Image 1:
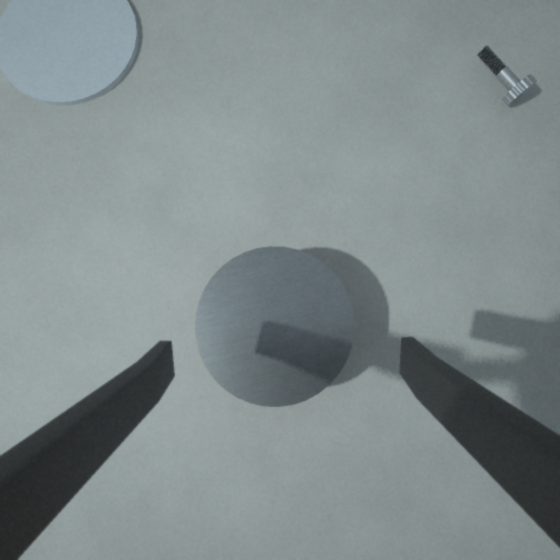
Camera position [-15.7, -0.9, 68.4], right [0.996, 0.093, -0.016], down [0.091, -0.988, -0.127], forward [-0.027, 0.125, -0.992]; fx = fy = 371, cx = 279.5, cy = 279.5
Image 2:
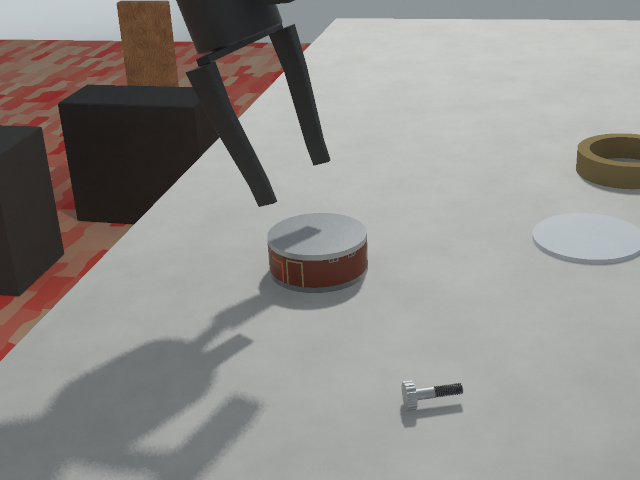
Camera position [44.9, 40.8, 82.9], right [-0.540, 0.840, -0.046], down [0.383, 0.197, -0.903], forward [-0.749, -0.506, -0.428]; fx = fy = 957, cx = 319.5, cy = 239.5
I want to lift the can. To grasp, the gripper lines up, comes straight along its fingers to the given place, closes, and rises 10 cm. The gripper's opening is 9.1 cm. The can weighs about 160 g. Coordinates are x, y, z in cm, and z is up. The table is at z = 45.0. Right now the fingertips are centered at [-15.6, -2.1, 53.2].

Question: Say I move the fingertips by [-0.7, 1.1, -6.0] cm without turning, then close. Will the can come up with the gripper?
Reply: Yes
